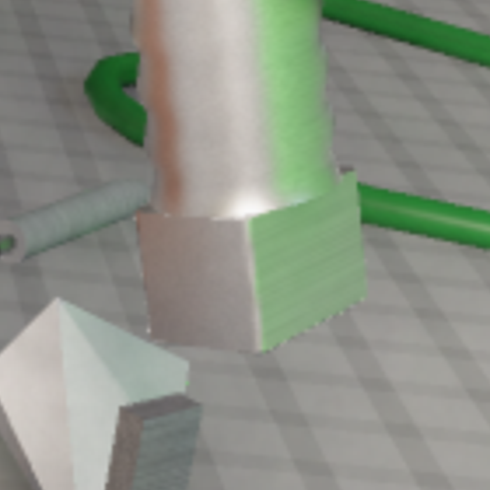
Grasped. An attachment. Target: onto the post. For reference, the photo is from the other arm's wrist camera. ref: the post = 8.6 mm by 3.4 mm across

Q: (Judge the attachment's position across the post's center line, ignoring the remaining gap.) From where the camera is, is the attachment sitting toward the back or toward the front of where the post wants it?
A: back

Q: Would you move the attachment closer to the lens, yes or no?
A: Yes

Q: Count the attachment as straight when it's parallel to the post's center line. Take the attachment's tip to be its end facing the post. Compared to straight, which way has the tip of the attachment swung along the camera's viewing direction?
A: Toward the camera

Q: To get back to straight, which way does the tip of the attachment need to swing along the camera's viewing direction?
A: Away from the camera

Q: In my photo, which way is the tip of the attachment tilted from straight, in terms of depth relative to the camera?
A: Toward the camera

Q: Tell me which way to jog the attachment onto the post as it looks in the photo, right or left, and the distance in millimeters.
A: Left, 8 millimeters

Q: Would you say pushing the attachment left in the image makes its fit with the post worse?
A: No

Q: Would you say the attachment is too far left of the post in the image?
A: No

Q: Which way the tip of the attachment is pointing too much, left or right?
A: It points too much to the right.

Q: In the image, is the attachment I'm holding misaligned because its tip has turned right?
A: Yes

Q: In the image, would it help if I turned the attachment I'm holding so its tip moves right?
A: No
